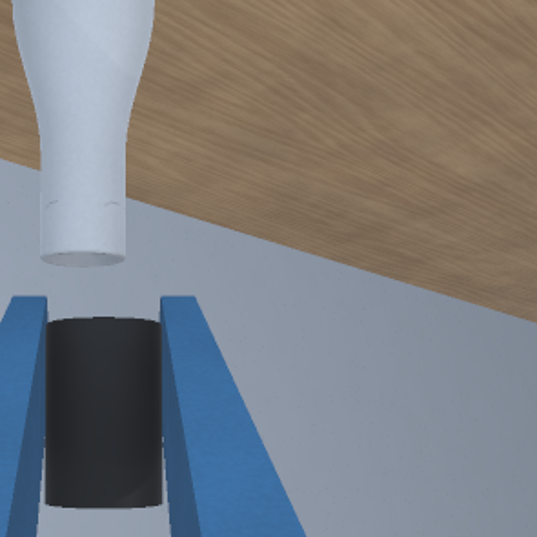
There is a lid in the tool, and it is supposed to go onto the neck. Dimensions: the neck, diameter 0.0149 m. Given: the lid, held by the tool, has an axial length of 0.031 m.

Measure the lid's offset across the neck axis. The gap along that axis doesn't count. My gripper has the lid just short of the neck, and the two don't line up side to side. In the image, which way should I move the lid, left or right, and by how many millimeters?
Left, 3.7 mm
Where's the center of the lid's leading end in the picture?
(103, 323)
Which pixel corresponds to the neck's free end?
(82, 259)
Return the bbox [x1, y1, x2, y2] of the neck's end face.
[40, 251, 125, 267]
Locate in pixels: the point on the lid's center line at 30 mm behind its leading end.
(103, 500)
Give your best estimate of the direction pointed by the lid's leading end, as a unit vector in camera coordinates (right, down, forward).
[0.00, -0.99, 0.11]
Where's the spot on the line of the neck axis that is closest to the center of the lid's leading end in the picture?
(82, 324)
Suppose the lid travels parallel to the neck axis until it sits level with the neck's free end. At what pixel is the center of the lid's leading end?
(103, 259)
